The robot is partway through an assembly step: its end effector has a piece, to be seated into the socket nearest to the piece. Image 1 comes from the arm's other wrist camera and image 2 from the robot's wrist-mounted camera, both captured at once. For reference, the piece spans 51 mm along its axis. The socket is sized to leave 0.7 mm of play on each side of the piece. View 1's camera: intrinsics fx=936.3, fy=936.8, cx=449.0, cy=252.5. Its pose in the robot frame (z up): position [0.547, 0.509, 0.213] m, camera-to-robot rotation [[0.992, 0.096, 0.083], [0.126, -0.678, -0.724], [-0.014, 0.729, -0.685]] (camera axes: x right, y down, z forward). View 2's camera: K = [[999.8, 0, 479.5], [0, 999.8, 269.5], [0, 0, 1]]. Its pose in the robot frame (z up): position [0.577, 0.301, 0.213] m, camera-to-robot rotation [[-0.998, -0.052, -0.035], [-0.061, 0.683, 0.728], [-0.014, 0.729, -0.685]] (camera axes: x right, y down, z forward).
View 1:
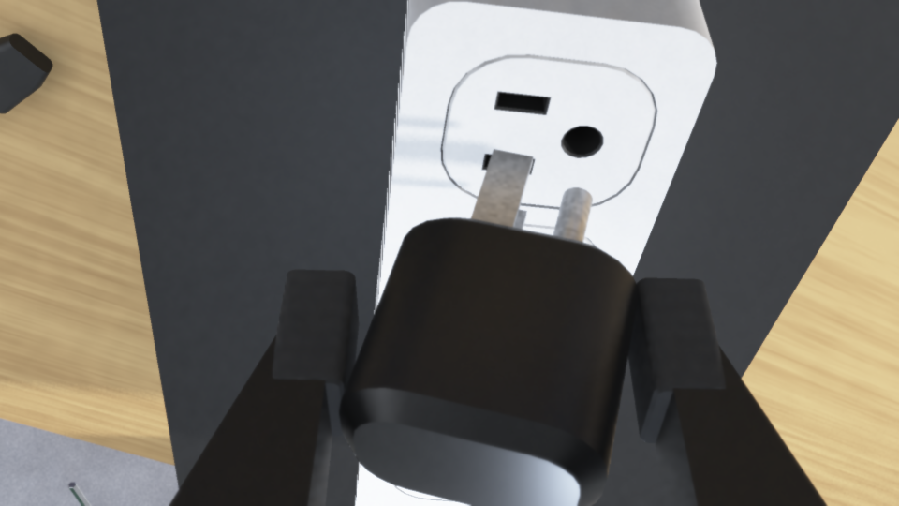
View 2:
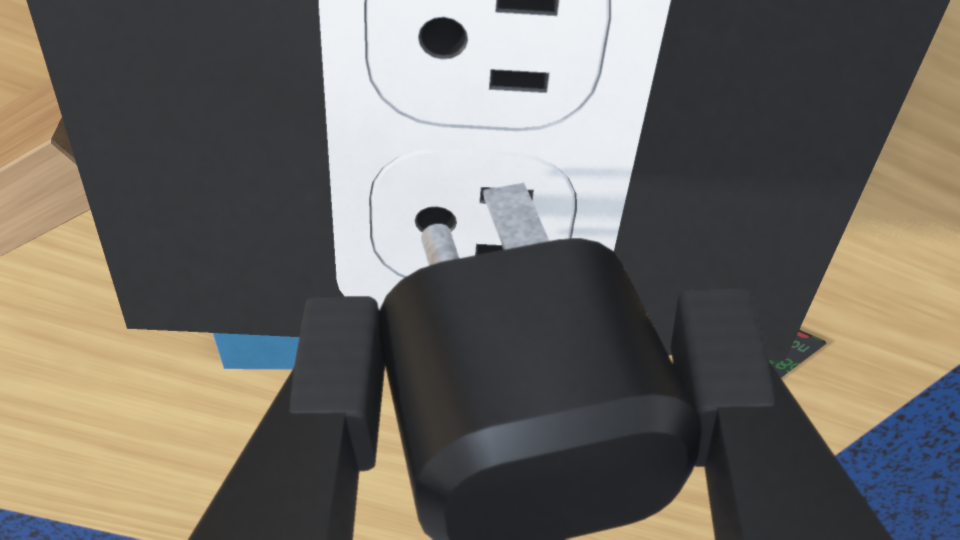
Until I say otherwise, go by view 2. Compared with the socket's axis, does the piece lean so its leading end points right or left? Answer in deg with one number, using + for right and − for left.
-14
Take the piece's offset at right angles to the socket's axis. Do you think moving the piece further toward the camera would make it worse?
Yes
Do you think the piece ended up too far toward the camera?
Yes
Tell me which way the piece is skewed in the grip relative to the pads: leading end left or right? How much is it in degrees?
left, 14°
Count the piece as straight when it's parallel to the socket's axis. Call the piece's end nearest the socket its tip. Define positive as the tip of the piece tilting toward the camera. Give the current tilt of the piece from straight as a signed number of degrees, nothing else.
-5
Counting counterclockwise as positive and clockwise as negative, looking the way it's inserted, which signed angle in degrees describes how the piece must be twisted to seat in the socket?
-6°
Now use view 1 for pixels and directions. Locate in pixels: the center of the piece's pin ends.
[542, 188]
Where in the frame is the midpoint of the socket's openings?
[546, 138]
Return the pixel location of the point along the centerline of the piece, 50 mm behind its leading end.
[466, 465]
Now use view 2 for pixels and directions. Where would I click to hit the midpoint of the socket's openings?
[471, 223]
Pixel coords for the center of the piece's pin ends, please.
[472, 227]
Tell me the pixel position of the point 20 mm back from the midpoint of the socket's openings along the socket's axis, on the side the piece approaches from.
[469, 317]
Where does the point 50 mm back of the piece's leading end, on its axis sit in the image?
[565, 488]
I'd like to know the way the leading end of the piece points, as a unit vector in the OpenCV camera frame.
[-0.22, -0.65, 0.73]
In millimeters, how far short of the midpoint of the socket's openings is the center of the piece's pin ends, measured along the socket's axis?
6 mm
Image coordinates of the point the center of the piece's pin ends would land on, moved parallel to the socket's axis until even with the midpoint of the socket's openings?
[473, 199]
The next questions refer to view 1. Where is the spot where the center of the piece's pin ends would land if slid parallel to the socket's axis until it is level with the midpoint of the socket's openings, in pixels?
[540, 162]
